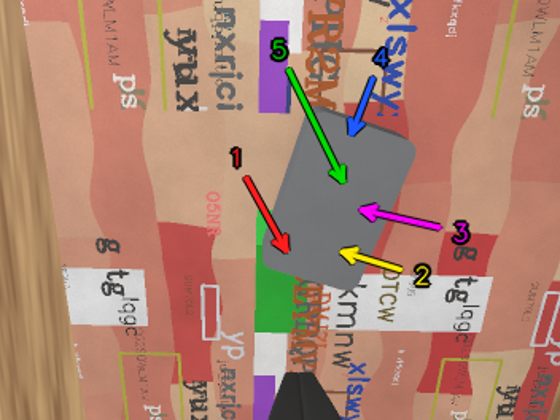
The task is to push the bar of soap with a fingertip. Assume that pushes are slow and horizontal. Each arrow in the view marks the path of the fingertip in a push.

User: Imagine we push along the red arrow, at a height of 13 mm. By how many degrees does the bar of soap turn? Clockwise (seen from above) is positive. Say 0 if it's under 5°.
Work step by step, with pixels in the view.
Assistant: The push goes from (246, 178) to (285, 250).
In the view, it goes mostly down.
The center of mass is at (332, 201).
The push's line passes left of the center of mass.
Pushing down, left of the center of mass, turns it counterclockwise.
Answer: -21
